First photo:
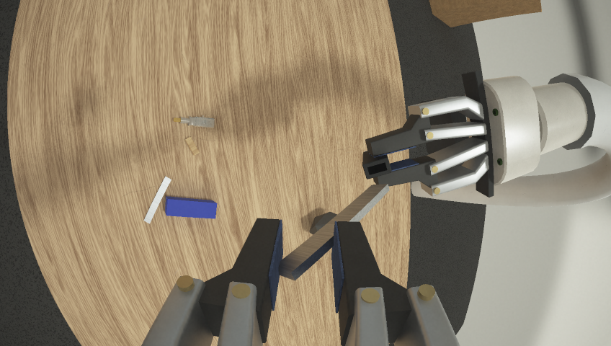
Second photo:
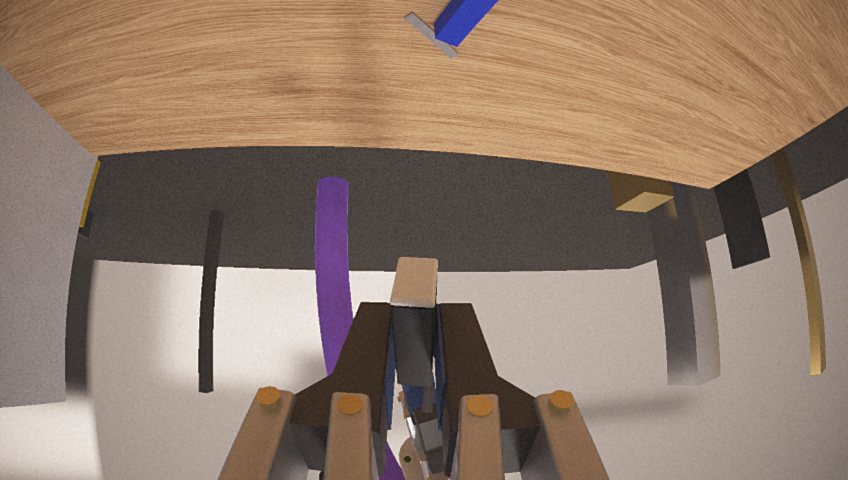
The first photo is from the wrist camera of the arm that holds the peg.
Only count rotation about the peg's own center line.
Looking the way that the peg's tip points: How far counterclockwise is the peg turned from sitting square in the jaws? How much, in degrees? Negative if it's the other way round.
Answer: 27
